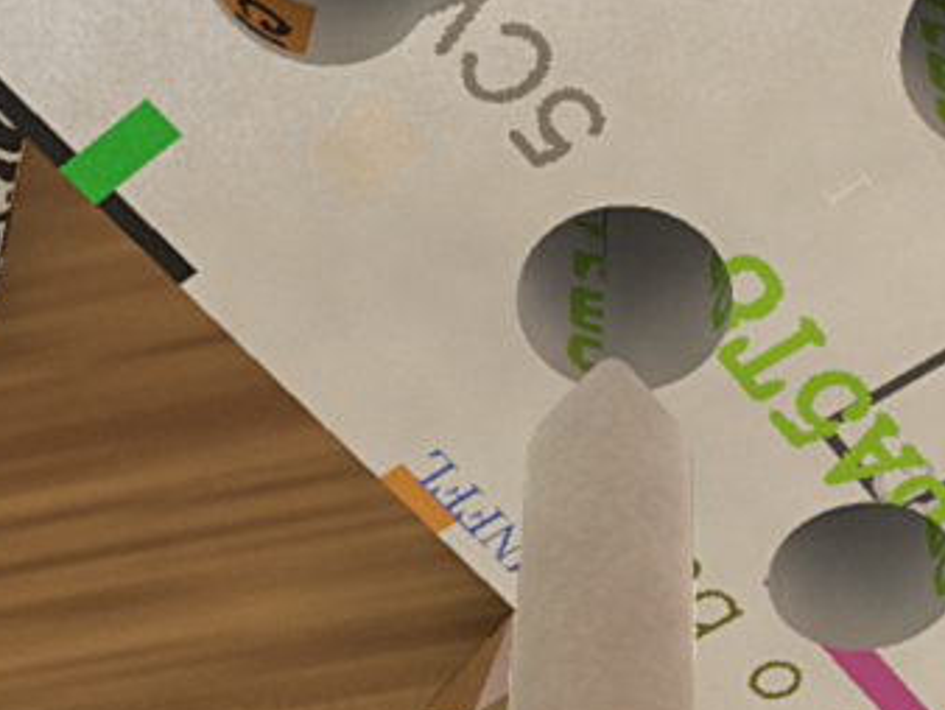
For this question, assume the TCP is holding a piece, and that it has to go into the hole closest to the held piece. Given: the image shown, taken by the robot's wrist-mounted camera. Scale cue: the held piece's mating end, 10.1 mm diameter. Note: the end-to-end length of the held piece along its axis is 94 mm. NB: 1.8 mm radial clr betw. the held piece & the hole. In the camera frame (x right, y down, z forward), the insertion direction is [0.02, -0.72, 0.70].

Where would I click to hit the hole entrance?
(624, 302)
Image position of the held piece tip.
(611, 374)
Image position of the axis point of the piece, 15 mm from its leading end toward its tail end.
(607, 521)
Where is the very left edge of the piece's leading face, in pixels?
(592, 374)
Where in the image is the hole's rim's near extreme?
(627, 205)
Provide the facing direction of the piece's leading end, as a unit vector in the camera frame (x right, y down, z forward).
[0.02, -0.72, 0.70]
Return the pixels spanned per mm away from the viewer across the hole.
13.6
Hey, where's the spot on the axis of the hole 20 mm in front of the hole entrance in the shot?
(619, 497)
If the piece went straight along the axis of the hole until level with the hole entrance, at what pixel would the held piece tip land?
(612, 358)
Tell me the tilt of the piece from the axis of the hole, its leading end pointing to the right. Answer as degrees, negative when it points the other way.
0
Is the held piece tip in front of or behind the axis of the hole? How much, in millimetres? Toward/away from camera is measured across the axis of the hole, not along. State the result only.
4.3 mm behind
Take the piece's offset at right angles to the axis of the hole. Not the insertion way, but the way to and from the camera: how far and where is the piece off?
4.3 mm too far from the camera
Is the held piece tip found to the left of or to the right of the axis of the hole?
left
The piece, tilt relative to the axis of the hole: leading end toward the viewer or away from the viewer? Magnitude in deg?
0°
